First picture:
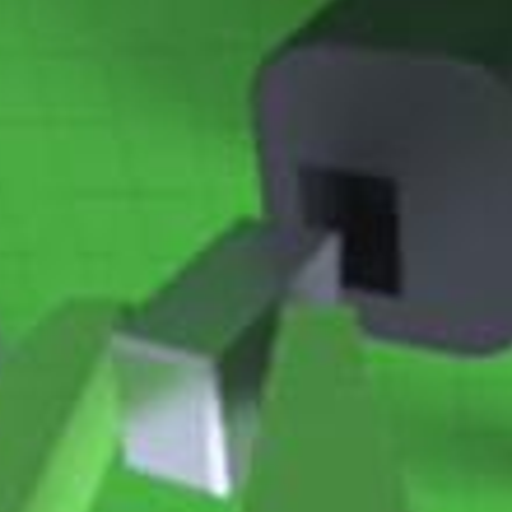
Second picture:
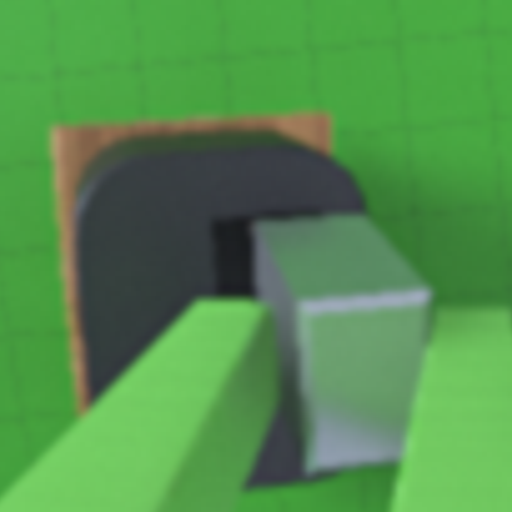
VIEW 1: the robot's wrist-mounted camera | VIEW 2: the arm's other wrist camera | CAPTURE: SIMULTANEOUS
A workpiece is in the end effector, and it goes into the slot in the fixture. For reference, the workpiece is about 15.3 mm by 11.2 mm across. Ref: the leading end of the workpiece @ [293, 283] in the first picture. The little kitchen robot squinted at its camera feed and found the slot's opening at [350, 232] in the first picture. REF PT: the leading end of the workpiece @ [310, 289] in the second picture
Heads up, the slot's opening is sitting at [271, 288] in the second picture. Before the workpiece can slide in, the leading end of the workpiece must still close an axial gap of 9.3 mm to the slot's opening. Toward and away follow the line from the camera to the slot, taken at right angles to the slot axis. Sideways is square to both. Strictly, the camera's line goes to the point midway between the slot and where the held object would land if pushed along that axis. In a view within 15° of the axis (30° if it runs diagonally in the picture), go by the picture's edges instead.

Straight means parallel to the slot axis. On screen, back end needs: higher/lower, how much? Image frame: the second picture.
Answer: Higher, 6°

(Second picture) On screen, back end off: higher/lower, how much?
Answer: Lower, 6°

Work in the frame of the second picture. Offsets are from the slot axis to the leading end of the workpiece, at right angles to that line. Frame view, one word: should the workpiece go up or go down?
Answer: down

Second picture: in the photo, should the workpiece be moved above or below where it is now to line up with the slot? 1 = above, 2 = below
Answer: 2

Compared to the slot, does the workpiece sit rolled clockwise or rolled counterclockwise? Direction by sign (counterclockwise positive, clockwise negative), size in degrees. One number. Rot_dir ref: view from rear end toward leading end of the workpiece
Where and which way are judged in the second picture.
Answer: -1

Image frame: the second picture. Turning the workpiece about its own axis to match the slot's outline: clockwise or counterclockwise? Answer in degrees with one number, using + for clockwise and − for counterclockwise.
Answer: -1

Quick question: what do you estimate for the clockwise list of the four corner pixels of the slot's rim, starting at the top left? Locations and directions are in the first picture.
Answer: [296, 162], [397, 178], [403, 299], [308, 281]

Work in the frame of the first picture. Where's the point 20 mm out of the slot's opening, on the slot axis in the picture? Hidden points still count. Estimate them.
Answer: [272, 335]

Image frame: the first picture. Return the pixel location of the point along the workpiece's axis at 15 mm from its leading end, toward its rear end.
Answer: [228, 352]

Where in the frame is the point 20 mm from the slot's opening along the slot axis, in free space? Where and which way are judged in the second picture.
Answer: [300, 327]

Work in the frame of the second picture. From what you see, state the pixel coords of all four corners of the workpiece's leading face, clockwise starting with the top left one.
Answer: [261, 227], [354, 220], [358, 347], [267, 356]

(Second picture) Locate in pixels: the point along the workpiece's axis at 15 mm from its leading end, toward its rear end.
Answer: [339, 337]

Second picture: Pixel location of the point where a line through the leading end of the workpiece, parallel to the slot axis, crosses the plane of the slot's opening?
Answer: [296, 273]

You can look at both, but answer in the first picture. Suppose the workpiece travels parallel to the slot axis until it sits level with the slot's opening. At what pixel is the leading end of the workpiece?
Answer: [328, 238]
